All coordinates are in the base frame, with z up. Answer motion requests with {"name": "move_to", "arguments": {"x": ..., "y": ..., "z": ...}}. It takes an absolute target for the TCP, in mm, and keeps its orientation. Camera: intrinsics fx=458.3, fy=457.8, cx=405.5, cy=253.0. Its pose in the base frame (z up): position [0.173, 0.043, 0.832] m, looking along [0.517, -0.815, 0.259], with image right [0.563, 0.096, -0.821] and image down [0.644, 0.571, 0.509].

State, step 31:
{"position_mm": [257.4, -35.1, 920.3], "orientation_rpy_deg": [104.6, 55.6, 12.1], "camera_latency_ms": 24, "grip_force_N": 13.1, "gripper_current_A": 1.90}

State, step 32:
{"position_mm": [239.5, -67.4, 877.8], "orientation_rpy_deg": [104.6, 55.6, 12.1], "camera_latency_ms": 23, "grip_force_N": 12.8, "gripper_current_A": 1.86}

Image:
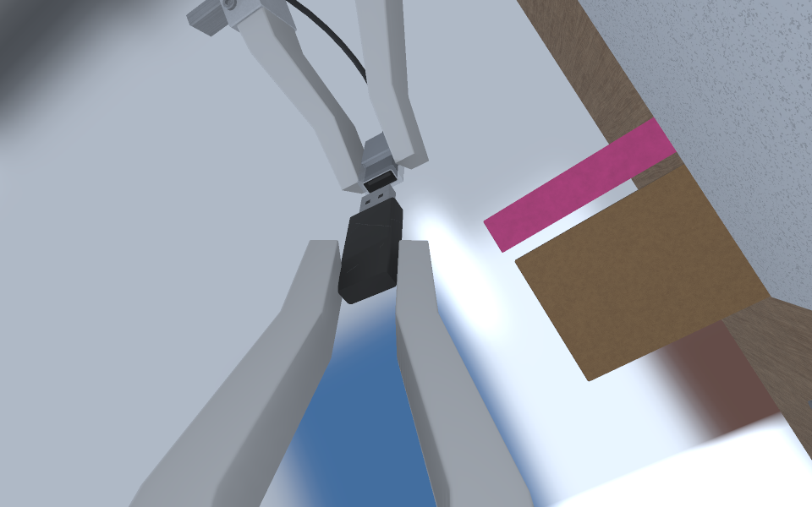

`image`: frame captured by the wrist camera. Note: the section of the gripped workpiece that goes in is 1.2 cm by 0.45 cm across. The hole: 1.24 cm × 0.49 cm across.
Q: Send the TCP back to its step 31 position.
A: {"name": "move_to", "arguments": {"x": 257.4, "y": -35.1, "z": 920.3}}

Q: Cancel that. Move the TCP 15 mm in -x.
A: {"name": "move_to", "arguments": {"x": 224.5, "y": -67.4, "z": 877.8}}

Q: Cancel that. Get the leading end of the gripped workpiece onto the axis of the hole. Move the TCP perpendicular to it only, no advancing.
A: {"name": "move_to", "arguments": {"x": 239.5, "y": -67.4, "z": 877.9}}

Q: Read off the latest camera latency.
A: 23 ms
